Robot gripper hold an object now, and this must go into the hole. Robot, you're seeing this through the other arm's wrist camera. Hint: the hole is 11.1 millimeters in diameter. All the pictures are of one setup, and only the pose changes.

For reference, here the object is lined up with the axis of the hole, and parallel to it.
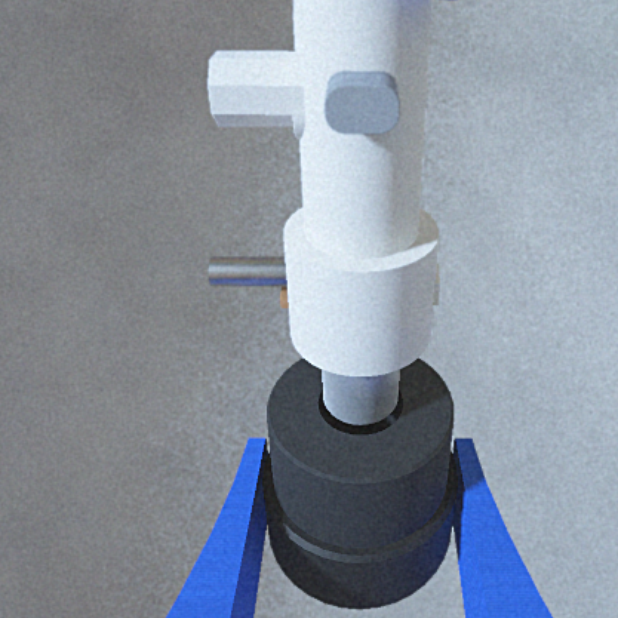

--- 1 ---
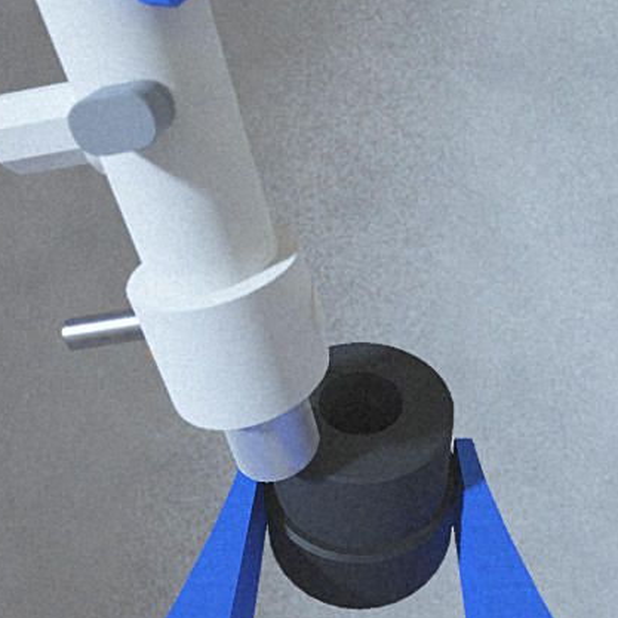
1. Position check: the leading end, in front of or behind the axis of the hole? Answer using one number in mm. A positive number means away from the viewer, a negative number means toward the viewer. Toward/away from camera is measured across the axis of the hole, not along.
-8

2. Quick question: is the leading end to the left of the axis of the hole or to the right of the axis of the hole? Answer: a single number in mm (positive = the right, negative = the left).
-10

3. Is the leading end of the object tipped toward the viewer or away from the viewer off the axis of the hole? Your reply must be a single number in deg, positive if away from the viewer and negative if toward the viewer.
-5

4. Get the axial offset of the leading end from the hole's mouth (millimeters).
2 mm

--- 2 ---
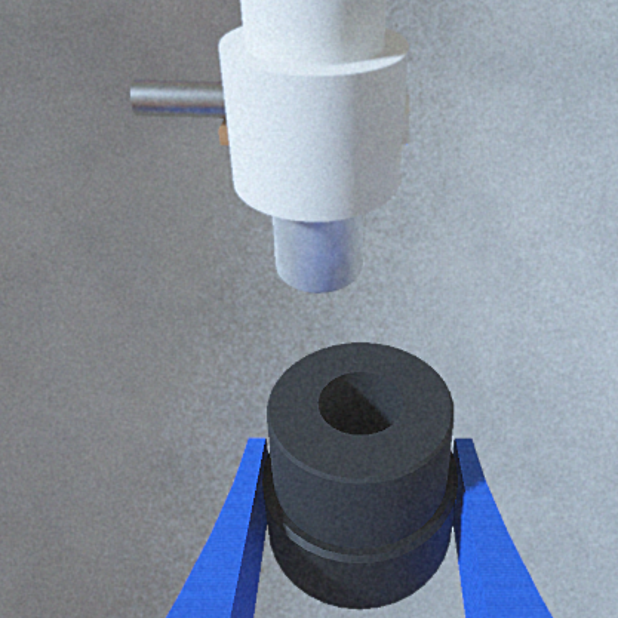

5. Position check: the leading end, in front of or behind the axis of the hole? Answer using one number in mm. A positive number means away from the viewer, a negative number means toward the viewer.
0

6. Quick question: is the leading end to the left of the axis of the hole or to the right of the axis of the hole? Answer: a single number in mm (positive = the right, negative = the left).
-5

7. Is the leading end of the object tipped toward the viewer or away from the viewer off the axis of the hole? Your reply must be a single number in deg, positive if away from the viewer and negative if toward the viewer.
4

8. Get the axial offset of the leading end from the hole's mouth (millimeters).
21 mm

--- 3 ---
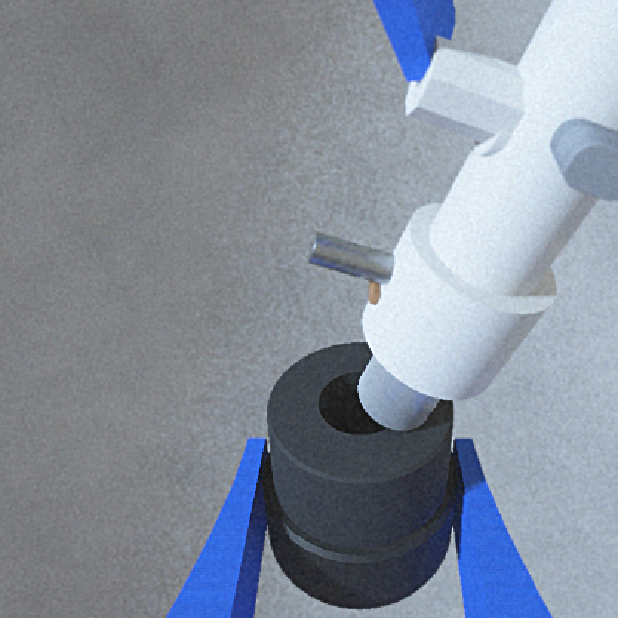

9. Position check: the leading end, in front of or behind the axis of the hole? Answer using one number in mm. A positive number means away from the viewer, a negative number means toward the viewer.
-1

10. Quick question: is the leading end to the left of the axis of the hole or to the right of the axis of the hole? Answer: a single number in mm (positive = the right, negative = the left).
4

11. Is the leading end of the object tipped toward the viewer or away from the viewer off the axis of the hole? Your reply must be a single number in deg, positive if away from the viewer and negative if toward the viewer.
6

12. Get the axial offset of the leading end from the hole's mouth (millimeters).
2 mm
